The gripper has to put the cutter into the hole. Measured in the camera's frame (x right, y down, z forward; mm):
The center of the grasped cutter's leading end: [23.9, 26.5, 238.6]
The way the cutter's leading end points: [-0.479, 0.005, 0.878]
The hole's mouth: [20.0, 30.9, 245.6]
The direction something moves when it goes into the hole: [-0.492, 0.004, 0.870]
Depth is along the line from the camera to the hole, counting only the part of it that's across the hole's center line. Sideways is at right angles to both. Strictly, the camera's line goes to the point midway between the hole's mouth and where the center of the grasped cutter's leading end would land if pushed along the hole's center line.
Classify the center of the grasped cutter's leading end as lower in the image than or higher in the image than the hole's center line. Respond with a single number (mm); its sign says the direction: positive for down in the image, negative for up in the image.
-4.2
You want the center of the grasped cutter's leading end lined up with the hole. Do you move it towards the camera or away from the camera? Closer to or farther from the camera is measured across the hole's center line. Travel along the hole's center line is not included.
away
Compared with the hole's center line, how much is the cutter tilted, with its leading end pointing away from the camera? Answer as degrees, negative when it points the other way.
+1
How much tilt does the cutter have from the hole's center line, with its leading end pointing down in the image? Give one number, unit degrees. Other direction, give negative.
0
